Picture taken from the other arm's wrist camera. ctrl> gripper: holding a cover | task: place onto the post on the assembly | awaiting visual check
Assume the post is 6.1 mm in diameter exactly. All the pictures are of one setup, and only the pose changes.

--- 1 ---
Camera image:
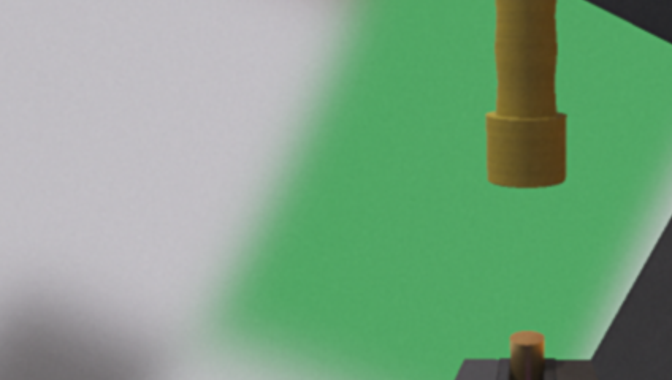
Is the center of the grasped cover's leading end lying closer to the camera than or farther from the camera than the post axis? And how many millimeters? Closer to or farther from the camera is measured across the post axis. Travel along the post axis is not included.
0.0 mm
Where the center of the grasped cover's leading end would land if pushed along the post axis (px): (527, 337)

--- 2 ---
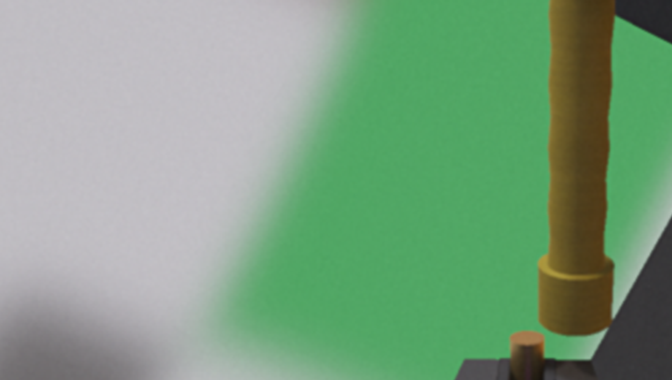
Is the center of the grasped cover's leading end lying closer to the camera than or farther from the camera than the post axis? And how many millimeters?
0.0 mm
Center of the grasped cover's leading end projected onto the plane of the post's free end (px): (574, 338)

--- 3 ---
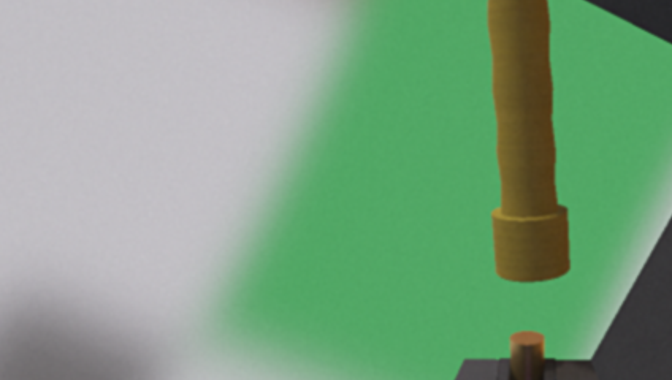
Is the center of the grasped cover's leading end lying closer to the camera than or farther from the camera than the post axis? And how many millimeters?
Farther, 1.6 mm
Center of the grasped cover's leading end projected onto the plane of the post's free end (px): (533, 334)

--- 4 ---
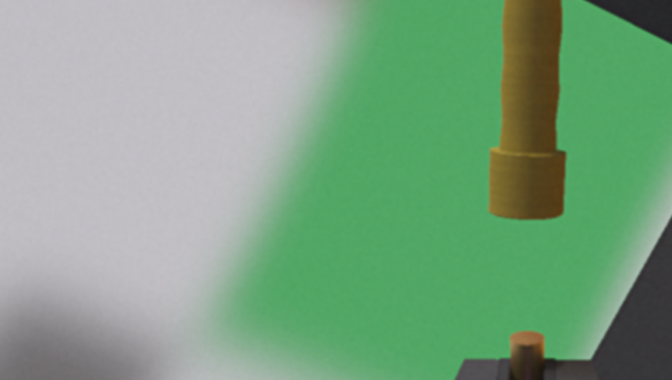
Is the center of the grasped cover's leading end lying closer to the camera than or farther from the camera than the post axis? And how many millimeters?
Farther, 4.4 mm
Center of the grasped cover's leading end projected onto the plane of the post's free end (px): (526, 328)

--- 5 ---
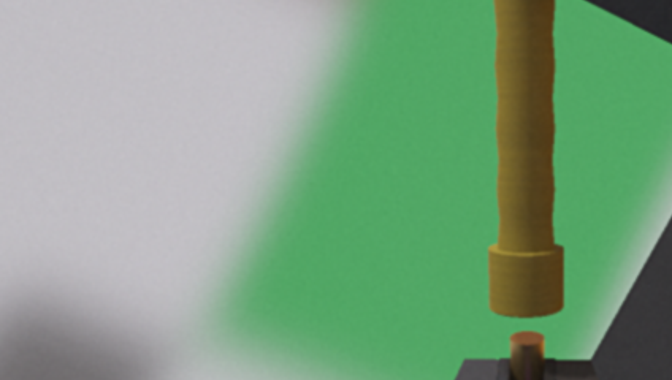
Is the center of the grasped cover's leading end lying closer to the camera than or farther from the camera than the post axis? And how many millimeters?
0.0 mm
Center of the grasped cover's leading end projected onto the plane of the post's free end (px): (526, 337)

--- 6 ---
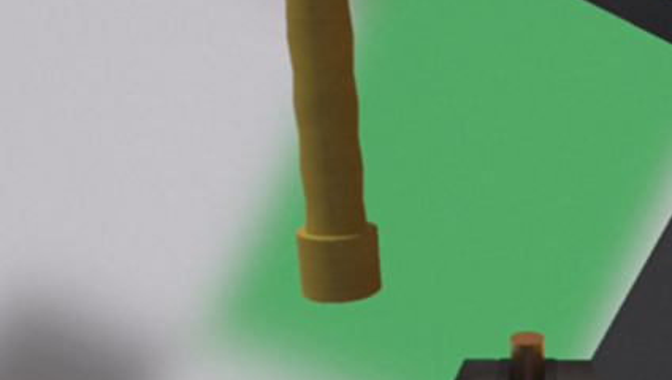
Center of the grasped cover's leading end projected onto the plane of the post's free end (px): (347, 344)

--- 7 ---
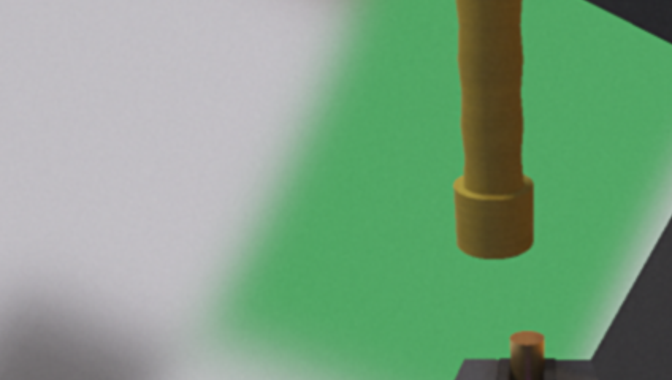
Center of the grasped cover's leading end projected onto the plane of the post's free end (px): (497, 337)
